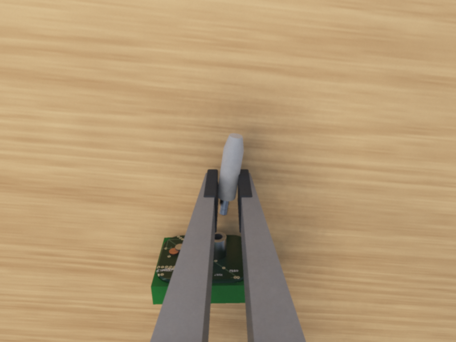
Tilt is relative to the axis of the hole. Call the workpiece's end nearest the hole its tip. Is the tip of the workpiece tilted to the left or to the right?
The tip is tilted to the left.
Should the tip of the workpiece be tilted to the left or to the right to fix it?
The tip should be tilted to the right.
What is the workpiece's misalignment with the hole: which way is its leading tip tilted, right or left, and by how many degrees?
Left, 8 degrees
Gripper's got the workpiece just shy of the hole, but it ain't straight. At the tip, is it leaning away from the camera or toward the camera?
Away
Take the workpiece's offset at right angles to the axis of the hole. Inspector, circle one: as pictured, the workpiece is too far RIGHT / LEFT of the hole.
Right
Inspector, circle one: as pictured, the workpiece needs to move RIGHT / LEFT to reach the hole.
Left
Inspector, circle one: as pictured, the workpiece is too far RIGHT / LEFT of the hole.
Right
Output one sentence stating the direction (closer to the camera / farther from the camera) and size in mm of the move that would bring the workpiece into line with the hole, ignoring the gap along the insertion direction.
Move it 2.6 mm farther from the camera.
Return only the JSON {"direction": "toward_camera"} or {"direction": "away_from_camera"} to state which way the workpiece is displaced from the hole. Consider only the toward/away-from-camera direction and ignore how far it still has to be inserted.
{"direction": "toward_camera"}
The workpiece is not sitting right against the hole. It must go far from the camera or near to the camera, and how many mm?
Far from the camera, by 2.6 mm.
